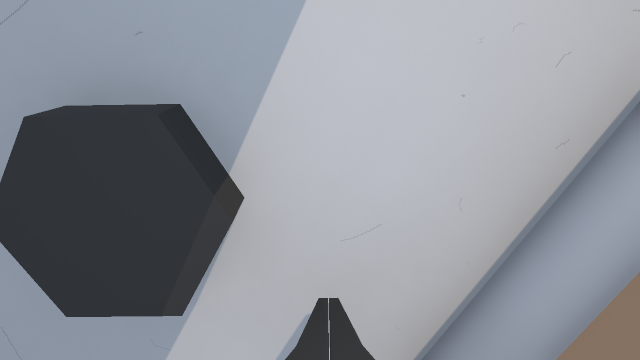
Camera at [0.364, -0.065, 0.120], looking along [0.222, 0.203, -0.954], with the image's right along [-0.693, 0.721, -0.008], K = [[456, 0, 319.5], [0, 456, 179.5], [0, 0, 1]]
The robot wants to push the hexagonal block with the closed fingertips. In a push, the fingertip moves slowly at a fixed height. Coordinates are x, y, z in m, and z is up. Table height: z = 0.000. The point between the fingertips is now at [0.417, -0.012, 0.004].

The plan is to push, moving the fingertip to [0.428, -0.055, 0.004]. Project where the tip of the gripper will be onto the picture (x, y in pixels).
[192, 235]

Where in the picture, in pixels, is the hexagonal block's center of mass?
[123, 210]

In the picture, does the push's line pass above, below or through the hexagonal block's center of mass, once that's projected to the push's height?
Through it

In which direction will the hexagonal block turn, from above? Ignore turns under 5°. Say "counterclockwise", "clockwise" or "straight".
straight
